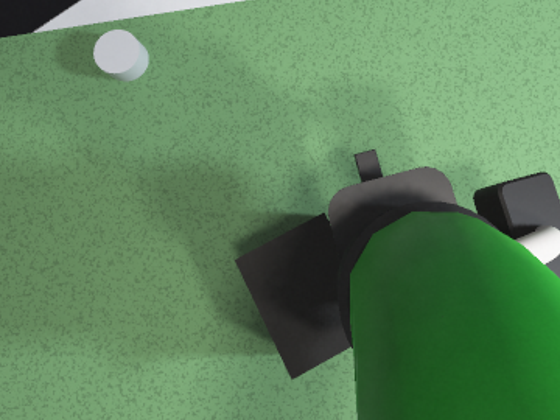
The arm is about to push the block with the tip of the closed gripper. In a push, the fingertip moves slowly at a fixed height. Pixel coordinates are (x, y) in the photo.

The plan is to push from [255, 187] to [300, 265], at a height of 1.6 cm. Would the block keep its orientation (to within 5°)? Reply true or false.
true
